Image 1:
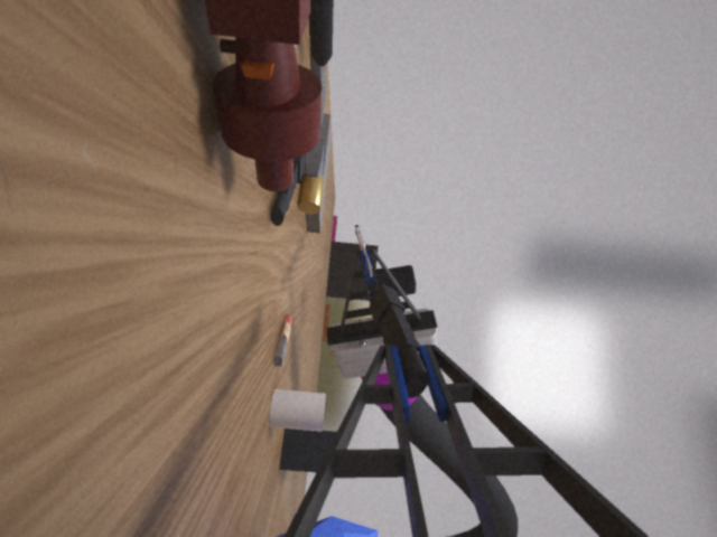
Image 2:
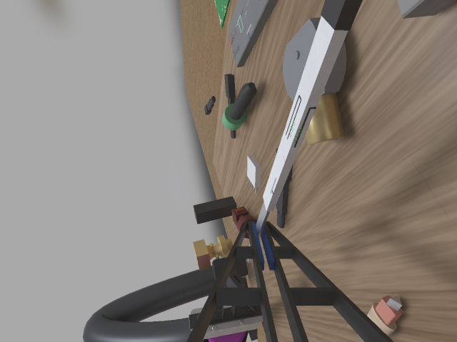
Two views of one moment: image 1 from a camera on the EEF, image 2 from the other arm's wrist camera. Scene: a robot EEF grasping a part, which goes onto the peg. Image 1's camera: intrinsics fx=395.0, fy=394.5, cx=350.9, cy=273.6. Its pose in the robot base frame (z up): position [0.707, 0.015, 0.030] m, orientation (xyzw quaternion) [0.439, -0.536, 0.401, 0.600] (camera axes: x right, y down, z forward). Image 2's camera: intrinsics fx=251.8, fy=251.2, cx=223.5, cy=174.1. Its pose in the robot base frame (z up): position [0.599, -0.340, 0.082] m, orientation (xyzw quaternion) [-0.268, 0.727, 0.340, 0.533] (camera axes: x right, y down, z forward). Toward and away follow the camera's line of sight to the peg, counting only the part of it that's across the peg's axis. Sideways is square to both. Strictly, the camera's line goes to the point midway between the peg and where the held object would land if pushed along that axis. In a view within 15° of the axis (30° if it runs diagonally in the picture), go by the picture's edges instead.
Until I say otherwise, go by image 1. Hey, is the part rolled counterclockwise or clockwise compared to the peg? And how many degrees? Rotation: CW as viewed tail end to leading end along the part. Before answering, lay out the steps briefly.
Across its leading end, its midline runs from (375, 309) to (389, 287)
Matched to the peg, that would run from (383, 310) to (381, 285)
So it's rolled about 33° clockwise
So: clockwise, 33°
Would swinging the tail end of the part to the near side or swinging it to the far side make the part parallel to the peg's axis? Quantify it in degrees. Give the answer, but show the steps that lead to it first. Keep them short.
If it were straight, the part would be seen about 22° from end-on
It's seen about 21° from end-on
Its tail end leans 22 - 21 = 1° to the near side, so its leading end points to the far side
So: far side, 1°
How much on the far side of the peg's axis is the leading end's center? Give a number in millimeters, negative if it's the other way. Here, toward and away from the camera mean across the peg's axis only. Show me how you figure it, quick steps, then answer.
Leading end at (382, 298), peg at (371, 272)
Gap along the axis ≈ 53.0 mm
Pushed straight on, it lands at (370, 265)
Its miss has a component of 7.1 px to the near side
Scale that way ≈ 1.68 px/mm
Offset = 7.1 / 1.68 = 4.2 mm
So: -4.2
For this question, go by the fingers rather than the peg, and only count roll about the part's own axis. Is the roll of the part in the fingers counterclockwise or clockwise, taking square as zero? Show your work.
Across its leading end, its midline runs from (375, 309) to (389, 287)
Square in the fingers, that would run from (382, 310) to (382, 285)
So it's rolled about 29° clockwise
So: clockwise
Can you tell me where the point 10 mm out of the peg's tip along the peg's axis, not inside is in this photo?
(373, 277)
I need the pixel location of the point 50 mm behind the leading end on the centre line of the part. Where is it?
(403, 352)
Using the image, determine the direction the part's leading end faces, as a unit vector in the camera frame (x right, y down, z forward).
[-0.06, -0.28, 0.96]
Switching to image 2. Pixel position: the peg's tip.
(248, 257)
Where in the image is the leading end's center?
(237, 279)
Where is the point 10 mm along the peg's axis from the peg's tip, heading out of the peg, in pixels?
(245, 264)
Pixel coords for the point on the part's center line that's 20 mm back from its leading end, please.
(234, 286)
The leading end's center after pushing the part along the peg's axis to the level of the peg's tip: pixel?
(246, 250)
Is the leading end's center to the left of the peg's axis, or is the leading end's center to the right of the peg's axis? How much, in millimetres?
left, 2.0 mm
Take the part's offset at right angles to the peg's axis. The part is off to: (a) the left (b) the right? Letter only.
a
